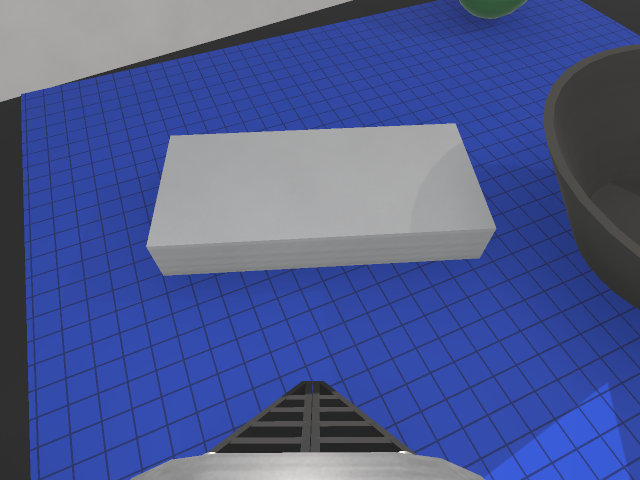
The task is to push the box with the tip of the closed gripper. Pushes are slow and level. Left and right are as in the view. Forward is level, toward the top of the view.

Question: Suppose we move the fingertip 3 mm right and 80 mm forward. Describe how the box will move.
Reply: It slides along with almost no turn.
